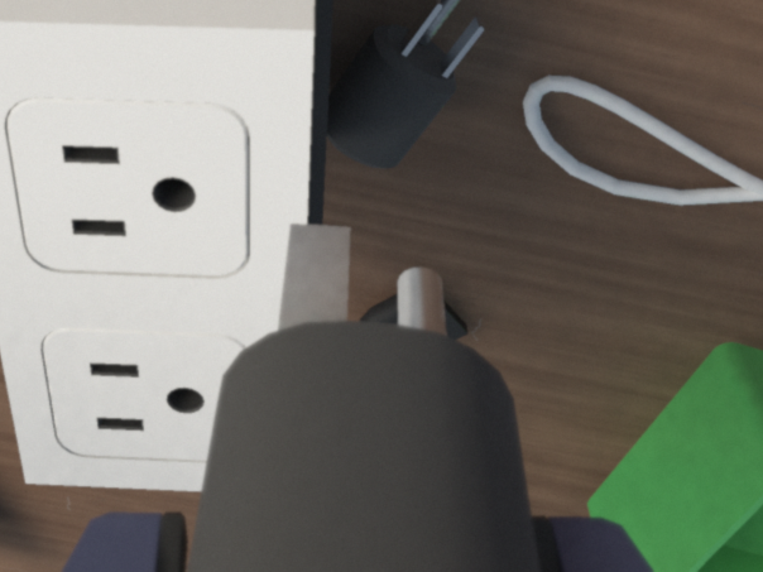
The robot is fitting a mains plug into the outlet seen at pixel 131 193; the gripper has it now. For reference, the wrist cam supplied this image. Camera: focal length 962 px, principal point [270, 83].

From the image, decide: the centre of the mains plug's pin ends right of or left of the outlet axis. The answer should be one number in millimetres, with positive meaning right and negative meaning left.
29.5
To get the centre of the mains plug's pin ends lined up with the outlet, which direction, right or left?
left
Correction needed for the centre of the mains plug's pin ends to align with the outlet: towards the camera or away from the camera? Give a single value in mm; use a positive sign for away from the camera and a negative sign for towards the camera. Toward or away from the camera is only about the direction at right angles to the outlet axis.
13.3
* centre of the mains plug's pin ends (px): [365, 276]
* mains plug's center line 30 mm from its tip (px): [361, 527]
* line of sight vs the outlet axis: 39°
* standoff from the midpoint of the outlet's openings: 26.2 mm
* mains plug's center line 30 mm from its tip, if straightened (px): [379, 528]
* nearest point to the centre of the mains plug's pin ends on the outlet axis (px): [93, 332]
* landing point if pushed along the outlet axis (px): [357, 140]
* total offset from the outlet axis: 32.4 mm
